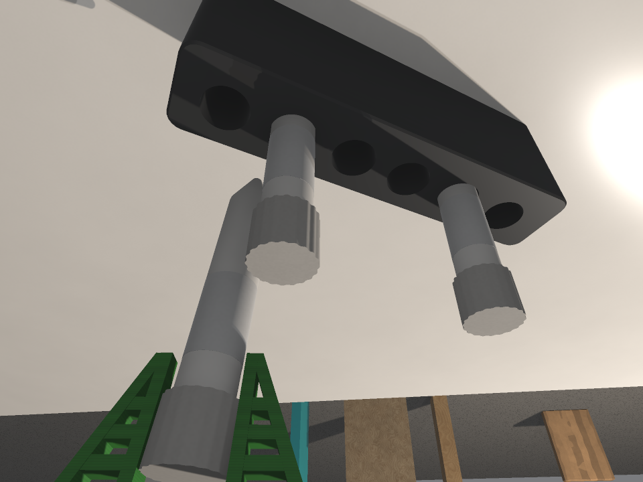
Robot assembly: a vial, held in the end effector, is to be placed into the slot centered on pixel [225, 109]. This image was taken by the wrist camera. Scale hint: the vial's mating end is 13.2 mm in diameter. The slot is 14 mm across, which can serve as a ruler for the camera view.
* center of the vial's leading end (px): [257, 181]
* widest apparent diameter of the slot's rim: 53 px
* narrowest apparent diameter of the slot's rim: 42 px
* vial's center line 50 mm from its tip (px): [224, 313]
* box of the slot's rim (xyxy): [199, 85, 250, 130]
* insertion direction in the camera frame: [0.00, -0.77, 0.64]
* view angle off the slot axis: 35°
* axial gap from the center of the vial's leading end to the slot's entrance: 1.3 mm
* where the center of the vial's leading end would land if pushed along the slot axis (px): [257, 179]
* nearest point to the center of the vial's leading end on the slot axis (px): [224, 111]
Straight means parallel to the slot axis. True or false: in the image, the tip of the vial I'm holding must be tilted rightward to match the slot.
False
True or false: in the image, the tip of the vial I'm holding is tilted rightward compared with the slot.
True
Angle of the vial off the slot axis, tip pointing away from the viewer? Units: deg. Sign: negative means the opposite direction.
2
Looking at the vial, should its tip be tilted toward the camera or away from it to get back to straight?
toward
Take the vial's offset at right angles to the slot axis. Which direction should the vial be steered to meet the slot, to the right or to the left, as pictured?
It should be steered to the left.
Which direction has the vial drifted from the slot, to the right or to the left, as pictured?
It has drifted to the right.
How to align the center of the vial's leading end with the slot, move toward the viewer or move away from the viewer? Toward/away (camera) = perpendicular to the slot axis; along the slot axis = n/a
toward
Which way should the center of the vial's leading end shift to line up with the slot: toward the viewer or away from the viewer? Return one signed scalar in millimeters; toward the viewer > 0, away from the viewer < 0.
23.0
